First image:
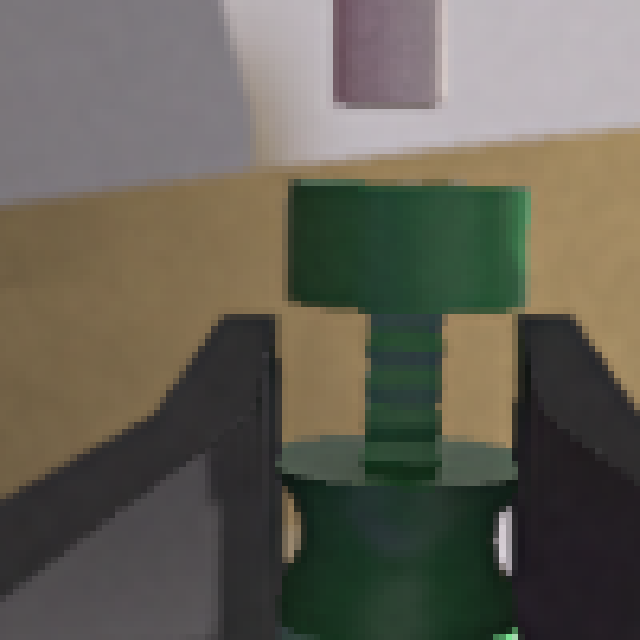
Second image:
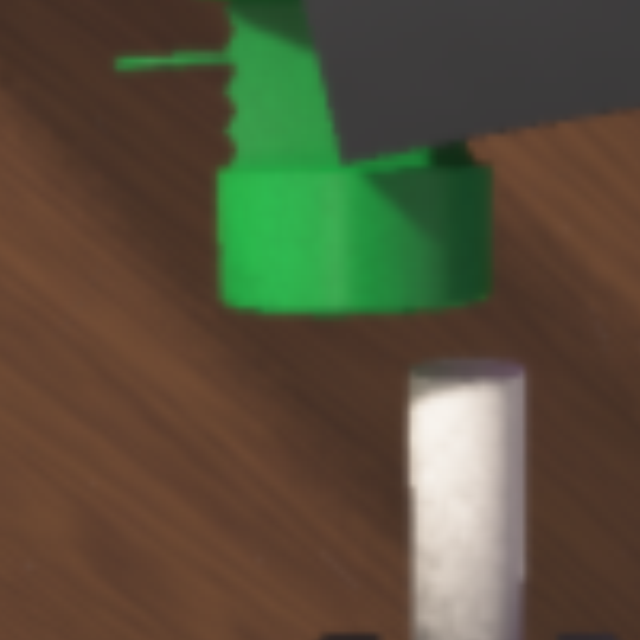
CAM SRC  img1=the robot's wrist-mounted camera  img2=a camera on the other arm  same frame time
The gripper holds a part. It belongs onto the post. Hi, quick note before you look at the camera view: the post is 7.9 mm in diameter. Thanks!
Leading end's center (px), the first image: (409, 183)
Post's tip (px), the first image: (389, 105)
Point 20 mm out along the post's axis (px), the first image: (389, 396)
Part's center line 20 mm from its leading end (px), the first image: (400, 452)
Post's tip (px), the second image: (467, 369)
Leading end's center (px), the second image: (357, 296)
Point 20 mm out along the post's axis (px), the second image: (467, 74)
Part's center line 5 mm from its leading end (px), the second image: (355, 221)
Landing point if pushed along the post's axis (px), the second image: (358, 374)
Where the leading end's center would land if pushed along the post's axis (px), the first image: (409, 109)
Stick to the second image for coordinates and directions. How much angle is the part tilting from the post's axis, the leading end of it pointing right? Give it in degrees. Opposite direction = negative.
0
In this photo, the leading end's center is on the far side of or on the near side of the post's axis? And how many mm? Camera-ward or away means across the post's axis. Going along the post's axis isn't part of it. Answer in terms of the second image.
1.1 mm to the near side
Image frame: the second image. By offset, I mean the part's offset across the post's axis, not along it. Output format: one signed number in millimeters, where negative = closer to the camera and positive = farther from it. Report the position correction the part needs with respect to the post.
1.1
